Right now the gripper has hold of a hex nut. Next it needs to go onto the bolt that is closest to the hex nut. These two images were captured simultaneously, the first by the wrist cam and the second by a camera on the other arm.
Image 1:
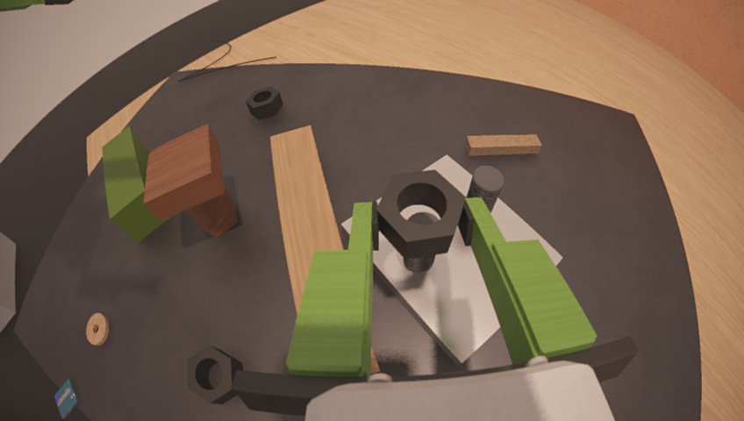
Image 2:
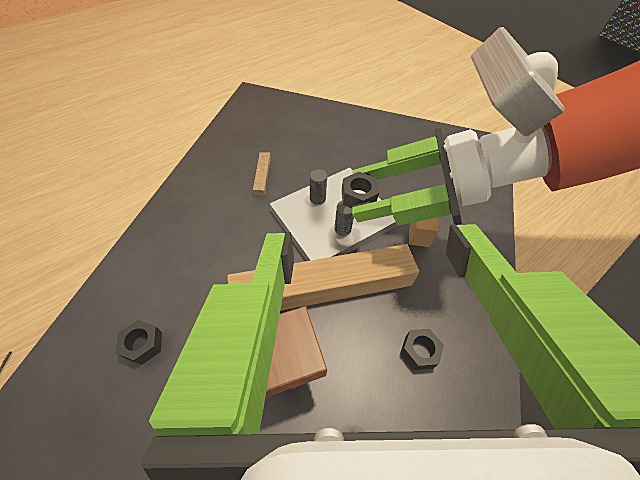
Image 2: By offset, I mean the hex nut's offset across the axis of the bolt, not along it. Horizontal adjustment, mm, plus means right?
-10.5 mm

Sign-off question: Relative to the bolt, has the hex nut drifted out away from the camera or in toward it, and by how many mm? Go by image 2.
In toward the camera, 3.4 mm
